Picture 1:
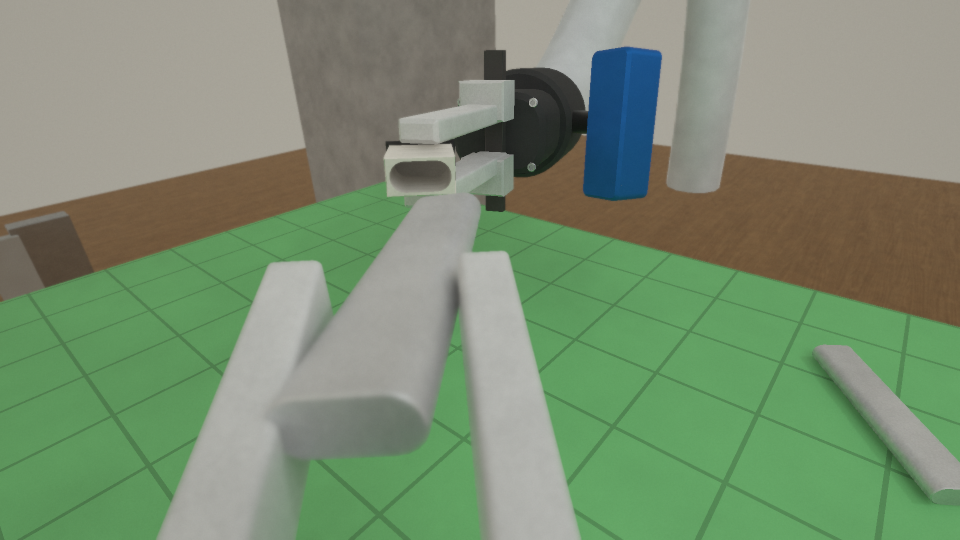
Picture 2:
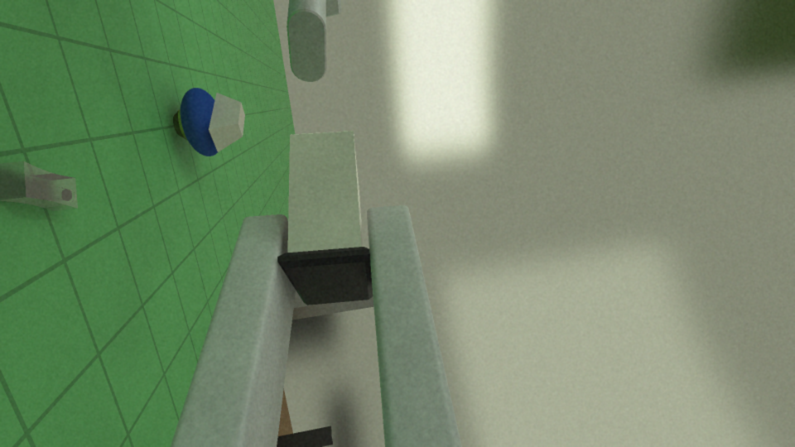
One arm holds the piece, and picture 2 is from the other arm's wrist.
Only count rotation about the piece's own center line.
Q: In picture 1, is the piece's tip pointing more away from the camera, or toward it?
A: away
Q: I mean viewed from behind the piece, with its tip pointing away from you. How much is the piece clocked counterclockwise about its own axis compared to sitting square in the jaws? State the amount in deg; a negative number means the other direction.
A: 6
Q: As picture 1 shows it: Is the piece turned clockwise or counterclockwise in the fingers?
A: counterclockwise
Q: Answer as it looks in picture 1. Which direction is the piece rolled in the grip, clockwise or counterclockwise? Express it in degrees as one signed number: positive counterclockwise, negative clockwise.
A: 6
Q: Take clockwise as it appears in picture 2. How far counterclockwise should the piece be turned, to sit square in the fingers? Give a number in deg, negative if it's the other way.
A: 6
